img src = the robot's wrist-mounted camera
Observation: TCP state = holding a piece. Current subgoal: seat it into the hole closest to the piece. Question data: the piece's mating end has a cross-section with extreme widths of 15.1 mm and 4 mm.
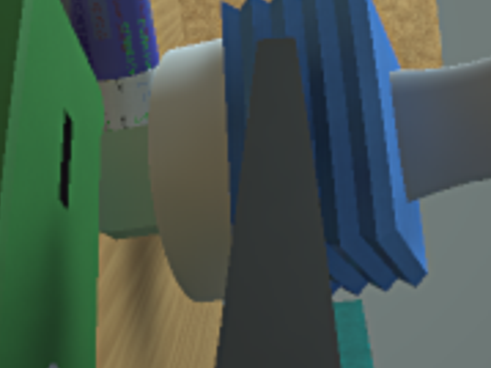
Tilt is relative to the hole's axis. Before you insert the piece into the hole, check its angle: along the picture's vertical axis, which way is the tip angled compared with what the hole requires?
Down

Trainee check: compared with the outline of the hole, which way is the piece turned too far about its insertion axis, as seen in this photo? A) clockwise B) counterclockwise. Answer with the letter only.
B

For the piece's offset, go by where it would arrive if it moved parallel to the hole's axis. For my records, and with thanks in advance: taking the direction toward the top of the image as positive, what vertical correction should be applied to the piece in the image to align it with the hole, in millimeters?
+4.5 mm

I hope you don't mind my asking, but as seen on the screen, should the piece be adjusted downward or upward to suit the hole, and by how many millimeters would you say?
Upward, 4.5 mm

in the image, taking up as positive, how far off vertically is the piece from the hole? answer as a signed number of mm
-4.5 mm

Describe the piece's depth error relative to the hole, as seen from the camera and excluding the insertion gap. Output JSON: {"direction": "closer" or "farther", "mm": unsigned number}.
{"direction": "closer", "mm": 2.5}

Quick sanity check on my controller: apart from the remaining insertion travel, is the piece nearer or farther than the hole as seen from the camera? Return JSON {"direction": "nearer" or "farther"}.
{"direction": "nearer"}

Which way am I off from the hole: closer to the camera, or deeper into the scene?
Closer to the camera.

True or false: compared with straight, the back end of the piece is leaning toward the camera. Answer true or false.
true

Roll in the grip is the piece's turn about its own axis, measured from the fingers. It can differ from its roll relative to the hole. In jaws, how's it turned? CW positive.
-12°

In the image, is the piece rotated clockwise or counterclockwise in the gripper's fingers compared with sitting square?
counterclockwise

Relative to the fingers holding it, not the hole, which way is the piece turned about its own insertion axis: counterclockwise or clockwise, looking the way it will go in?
Counterclockwise
